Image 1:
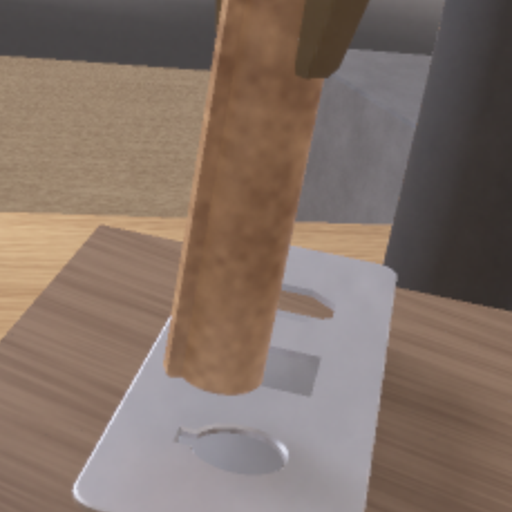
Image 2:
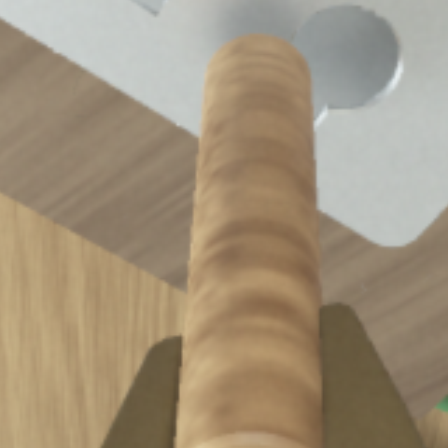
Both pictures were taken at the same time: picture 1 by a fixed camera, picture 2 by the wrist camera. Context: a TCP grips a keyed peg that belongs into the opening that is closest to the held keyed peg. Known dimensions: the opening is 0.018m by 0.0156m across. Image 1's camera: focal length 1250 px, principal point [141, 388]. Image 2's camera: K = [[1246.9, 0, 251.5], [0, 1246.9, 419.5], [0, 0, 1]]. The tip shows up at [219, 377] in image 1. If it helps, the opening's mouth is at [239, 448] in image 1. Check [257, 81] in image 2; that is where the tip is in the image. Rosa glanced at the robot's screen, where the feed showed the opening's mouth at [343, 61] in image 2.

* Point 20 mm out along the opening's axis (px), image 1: [260, 339]
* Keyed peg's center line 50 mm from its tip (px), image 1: [273, 86]
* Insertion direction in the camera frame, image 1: [-0.14, 0.88, 0.45]
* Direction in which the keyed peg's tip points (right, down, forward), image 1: [-0.14, 0.88, 0.45]
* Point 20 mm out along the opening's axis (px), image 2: [350, 135]
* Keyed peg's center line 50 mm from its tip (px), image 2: [254, 309]
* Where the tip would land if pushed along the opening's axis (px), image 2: [258, 57]
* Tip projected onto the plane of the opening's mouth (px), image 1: [212, 413]
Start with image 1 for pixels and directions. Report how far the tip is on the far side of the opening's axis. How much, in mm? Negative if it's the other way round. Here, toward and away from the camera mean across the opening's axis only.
10.7
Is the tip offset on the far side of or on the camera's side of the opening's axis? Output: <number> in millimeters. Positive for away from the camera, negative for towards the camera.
10.7
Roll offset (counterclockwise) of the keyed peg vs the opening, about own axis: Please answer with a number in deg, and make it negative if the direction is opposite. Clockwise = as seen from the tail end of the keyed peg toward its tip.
21
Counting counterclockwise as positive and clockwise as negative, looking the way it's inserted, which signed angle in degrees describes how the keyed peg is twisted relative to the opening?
21°
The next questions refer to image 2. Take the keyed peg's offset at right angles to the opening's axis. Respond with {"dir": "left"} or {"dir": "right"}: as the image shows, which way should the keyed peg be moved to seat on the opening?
{"dir": "right"}
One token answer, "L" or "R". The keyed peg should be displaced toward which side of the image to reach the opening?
R
